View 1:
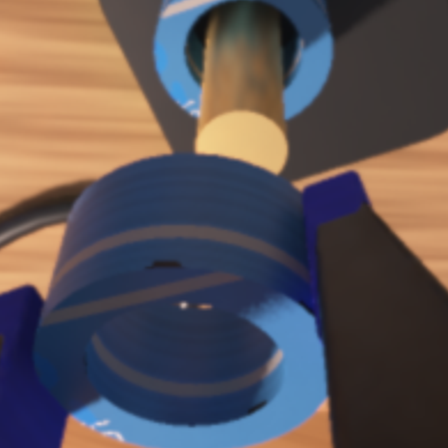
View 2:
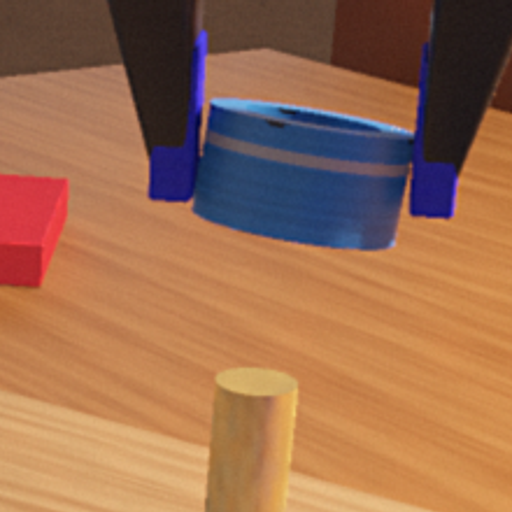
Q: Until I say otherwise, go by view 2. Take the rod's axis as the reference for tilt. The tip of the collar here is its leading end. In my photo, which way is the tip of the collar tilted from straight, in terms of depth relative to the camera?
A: Toward the camera
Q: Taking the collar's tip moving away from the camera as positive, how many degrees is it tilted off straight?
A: -7°
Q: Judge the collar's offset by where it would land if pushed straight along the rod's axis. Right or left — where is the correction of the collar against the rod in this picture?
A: Left
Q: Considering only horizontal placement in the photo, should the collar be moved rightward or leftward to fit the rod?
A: It should be moved leftward.
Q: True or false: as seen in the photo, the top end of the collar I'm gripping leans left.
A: False
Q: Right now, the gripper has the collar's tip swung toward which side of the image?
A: Left
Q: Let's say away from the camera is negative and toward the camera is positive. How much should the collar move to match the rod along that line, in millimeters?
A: -4.5 mm
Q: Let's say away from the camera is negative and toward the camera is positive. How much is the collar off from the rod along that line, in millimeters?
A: +4.5 mm
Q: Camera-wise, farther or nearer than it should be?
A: Nearer
